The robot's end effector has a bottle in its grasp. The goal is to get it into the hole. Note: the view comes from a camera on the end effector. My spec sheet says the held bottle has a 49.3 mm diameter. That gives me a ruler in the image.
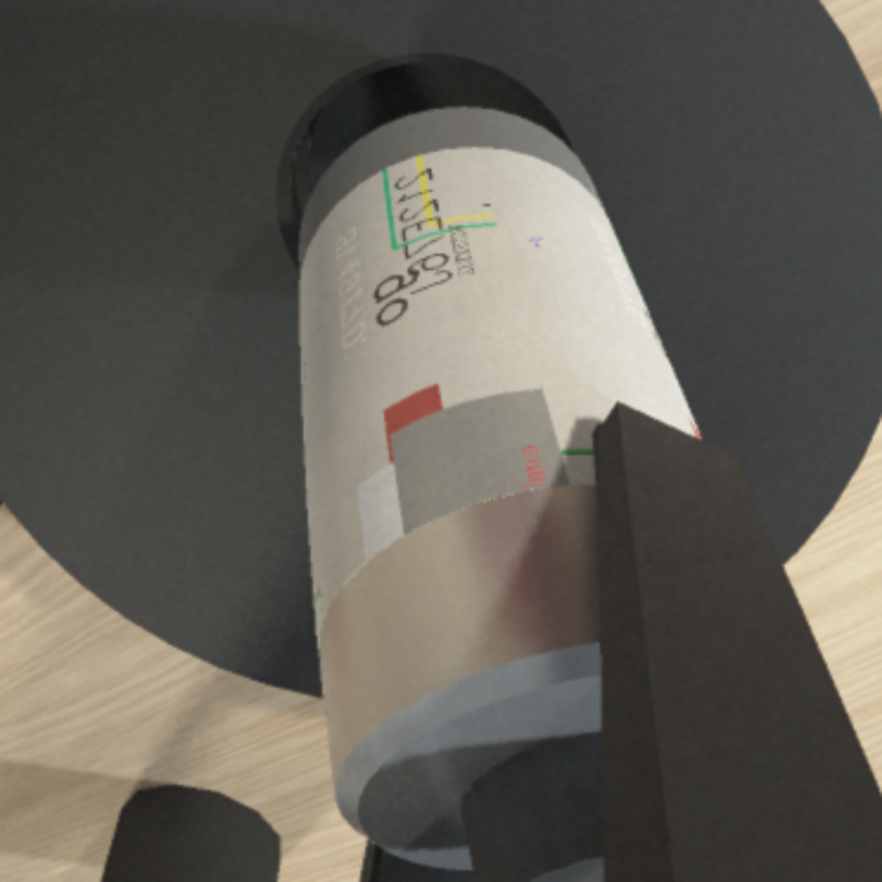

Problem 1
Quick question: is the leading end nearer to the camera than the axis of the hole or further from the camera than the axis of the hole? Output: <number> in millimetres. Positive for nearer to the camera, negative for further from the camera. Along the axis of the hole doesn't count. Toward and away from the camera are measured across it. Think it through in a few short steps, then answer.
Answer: Leading end at [449, 235], hole at [427, 204]
Gap along the axis ≈ 16.1 mm
Pushed straight in, it lands at [456, 201]
Its miss has a component of 9.6 px nearer to the camera
Scale that way ≈ 5.23 px/mm
Offset = 9.6 / 5.23 = 1.8 mm
Answer: 1.8
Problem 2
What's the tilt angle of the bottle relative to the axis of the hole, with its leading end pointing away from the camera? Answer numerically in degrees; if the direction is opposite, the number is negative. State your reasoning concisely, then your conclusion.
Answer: Leading end at [449, 235]
50 mm back along its center line: [498, 456]
If it were straight, that would be at [420, 391]
The difference has a component of 57.7 px further from the camera
At about 6.79 px/mm, that's 57.7 / 6.79 = 8.5 mm
Its back end leans asin(8.5 / 50) = 10° that way, so its leading end points nearer to the camera
Answer: -10
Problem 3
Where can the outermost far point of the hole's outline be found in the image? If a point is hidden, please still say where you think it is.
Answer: [399, 329]
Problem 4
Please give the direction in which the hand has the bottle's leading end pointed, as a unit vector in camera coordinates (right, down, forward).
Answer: [-0.26, -0.72, 0.64]
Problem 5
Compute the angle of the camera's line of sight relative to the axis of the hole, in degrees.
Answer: 21°
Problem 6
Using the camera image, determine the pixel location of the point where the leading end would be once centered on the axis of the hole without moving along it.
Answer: [417, 238]
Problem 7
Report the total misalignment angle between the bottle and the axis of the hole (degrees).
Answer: 17°
